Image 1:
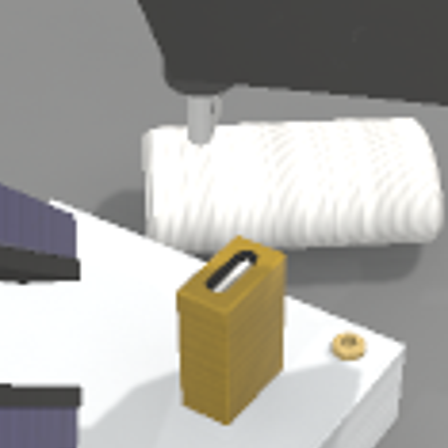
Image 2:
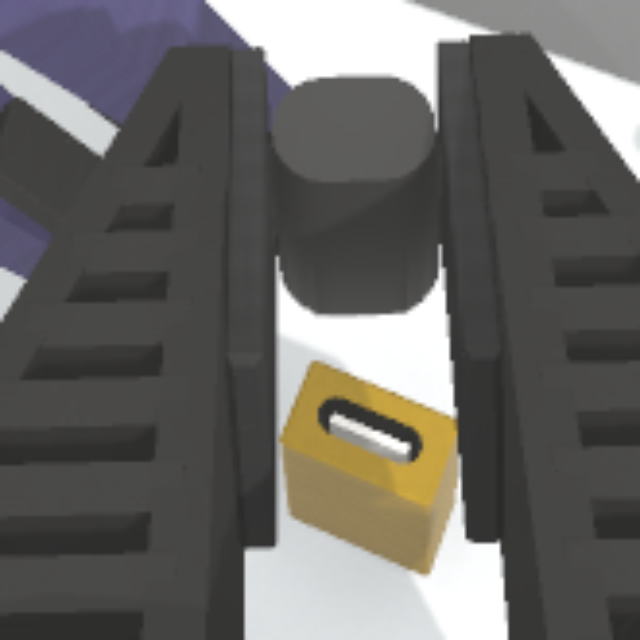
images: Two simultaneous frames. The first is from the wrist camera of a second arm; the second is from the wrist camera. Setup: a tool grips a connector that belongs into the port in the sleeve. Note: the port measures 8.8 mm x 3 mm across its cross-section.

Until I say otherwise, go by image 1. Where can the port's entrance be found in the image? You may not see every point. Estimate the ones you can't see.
[231, 270]
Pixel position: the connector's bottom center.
[205, 125]
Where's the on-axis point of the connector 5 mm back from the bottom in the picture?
[204, 86]
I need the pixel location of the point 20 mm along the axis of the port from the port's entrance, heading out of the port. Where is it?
[230, 127]
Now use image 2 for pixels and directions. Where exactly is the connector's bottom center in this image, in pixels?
[361, 299]
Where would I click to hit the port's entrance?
[369, 430]
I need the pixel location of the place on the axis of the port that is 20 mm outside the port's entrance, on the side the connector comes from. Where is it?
[366, 336]
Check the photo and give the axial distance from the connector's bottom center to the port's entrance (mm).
20
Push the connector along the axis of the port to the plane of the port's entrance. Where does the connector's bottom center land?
[365, 395]
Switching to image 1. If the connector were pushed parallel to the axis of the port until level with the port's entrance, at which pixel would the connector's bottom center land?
[208, 269]
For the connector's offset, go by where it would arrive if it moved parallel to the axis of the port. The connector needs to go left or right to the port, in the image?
Right
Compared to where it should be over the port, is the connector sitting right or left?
left
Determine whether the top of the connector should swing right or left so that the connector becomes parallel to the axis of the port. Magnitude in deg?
1 degree left
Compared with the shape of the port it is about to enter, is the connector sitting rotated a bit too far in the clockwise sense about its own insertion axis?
No
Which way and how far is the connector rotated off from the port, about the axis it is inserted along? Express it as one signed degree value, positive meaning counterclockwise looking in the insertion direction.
+24°
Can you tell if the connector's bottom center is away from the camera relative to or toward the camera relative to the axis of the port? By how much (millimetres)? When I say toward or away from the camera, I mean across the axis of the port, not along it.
0 mm
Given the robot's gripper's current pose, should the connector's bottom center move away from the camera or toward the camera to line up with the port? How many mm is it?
0 mm
